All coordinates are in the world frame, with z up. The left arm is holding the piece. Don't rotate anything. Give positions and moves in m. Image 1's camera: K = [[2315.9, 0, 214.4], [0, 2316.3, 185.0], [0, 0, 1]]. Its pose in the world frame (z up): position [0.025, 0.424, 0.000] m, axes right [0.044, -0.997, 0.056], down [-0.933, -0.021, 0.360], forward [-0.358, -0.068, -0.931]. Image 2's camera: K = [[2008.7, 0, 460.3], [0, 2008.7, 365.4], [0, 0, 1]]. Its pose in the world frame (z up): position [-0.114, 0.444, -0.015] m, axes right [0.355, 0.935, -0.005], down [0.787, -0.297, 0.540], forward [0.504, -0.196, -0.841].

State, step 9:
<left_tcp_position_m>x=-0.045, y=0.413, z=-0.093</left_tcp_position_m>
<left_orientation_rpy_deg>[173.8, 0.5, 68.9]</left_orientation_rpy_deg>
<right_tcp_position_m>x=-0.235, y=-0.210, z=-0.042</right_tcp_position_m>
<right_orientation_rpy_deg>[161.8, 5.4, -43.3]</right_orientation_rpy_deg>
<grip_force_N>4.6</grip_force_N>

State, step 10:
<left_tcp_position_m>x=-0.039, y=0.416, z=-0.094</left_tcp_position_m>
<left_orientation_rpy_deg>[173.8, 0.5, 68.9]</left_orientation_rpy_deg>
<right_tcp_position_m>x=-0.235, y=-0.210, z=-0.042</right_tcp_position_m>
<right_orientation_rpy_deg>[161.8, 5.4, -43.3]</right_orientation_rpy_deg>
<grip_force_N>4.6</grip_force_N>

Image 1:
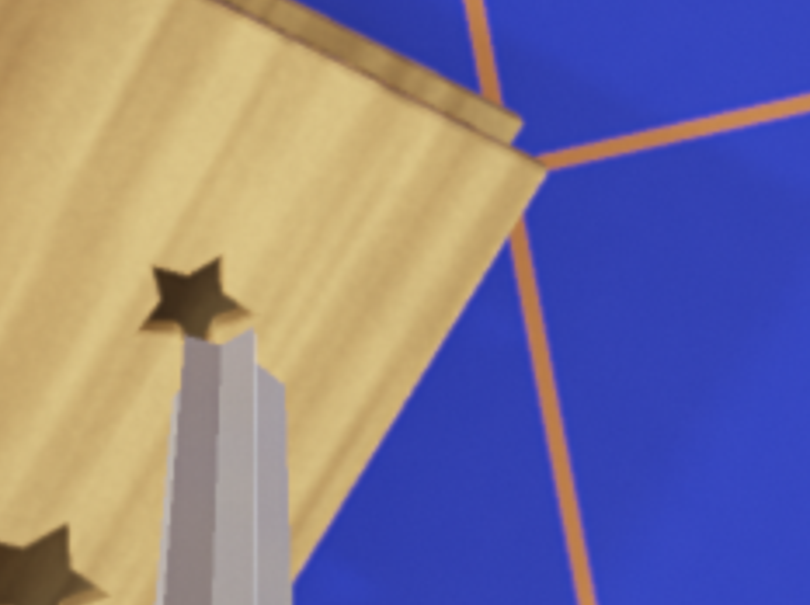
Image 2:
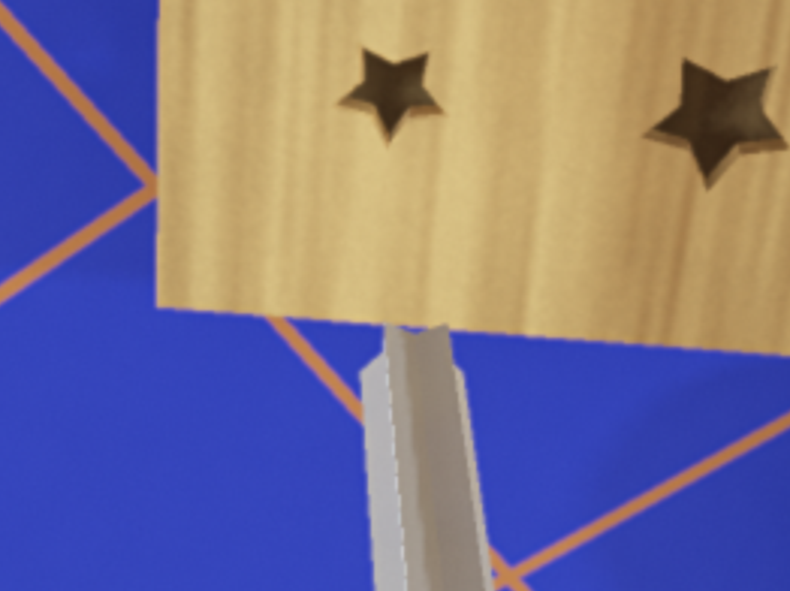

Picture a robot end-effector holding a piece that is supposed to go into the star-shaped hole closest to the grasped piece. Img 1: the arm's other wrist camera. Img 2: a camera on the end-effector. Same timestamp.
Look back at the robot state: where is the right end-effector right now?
x=-0.235, y=-0.210, z=-0.042
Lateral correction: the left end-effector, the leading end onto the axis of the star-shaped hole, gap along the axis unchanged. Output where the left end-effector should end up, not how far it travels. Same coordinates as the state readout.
x=-0.047, y=0.417, z=-0.094
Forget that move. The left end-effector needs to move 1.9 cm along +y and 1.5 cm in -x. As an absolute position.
x=-0.054, y=0.435, z=-0.094
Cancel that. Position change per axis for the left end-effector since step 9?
x=0.006, y=0.003, z=-0.001
